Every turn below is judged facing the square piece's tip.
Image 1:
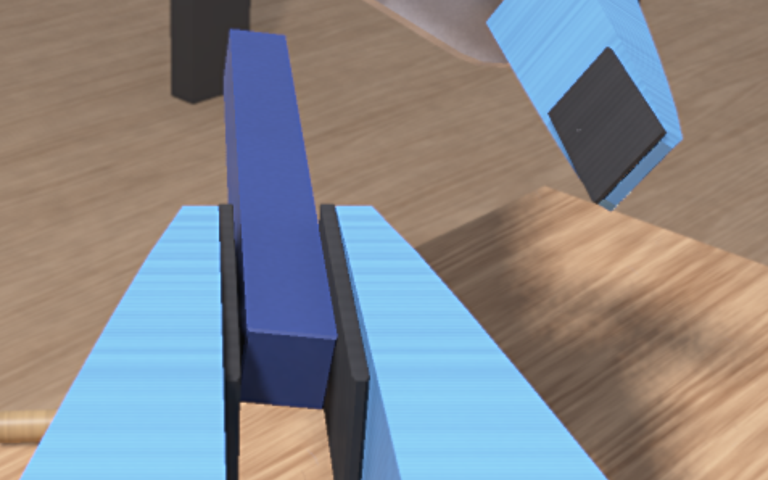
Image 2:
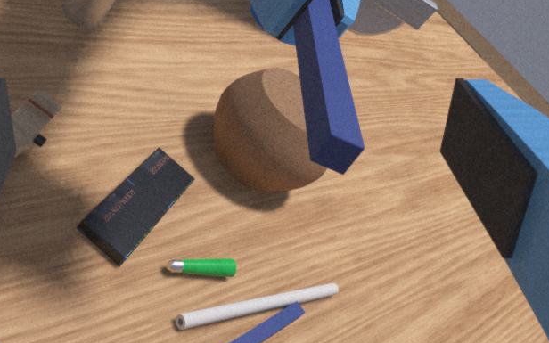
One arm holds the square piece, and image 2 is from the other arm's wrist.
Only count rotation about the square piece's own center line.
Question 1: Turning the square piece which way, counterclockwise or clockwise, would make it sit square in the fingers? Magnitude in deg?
Clockwise, 6 degrees
